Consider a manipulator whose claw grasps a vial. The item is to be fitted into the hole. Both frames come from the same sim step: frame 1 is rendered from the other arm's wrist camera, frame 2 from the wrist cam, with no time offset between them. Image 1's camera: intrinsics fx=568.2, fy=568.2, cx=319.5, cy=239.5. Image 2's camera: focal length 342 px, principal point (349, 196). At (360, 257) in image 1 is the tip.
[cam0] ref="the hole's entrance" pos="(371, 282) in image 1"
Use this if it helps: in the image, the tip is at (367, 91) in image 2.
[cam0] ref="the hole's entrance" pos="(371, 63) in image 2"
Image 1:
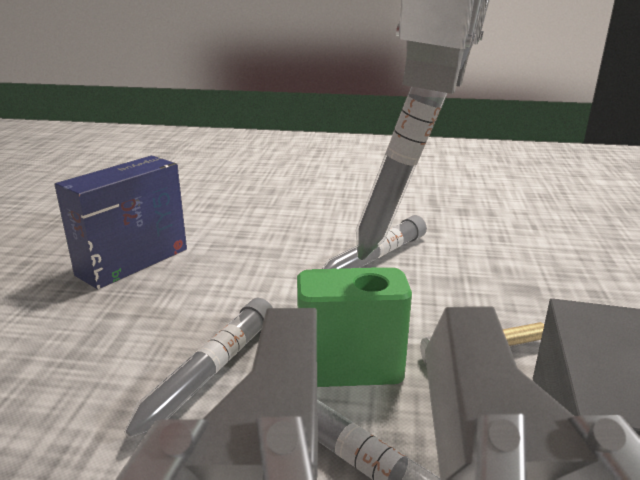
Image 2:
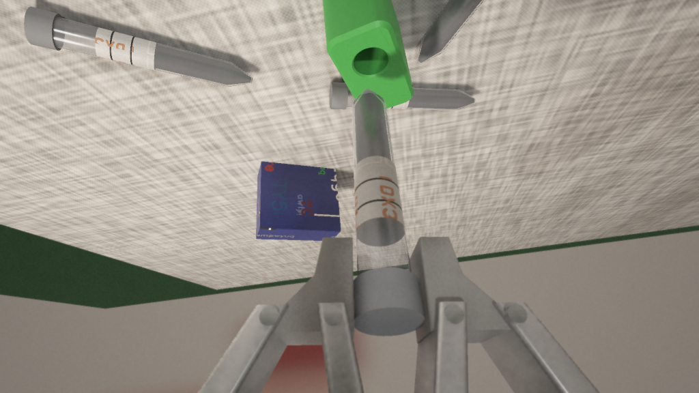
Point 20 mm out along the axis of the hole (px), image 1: (373, 247)

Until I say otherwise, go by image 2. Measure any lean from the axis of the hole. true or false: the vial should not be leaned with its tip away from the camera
true

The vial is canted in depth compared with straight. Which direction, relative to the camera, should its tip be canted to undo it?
Toward the camera

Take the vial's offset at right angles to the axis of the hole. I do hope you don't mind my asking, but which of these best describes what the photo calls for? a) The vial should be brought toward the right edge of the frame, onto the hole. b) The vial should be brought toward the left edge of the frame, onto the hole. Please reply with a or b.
a

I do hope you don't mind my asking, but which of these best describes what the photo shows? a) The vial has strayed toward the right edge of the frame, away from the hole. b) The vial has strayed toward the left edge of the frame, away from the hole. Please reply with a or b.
b
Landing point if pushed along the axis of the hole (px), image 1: (360, 277)

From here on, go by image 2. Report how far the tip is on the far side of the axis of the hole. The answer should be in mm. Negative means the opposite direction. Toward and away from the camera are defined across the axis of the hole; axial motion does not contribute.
6.1

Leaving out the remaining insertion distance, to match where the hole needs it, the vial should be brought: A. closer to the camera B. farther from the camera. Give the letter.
A
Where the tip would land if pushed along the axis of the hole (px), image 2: (364, 73)
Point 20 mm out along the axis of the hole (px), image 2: (376, 95)
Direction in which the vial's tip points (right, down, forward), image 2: [-0.01, -0.74, 0.67]
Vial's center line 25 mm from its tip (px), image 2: (370, 122)
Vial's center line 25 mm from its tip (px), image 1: (378, 215)

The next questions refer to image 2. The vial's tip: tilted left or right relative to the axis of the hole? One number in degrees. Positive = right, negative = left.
1.4

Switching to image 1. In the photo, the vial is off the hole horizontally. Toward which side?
The left side

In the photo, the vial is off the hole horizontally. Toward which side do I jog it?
The right side

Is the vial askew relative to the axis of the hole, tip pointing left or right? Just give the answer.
Left
